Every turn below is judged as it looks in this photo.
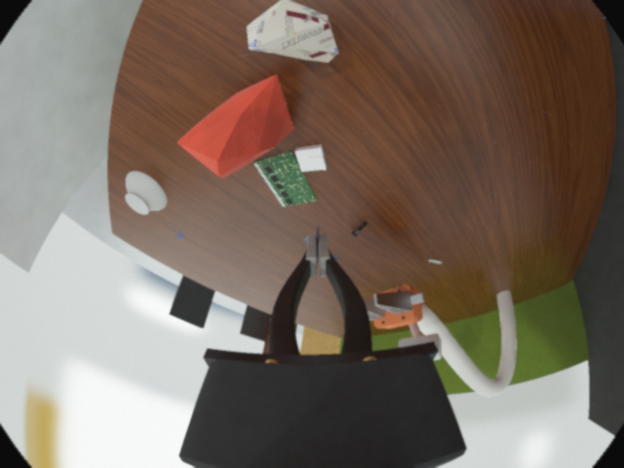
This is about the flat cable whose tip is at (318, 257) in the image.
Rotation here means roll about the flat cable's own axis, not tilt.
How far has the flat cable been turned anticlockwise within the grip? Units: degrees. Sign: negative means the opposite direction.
-9

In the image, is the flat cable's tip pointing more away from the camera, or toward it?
away

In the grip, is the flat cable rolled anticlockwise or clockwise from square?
clockwise
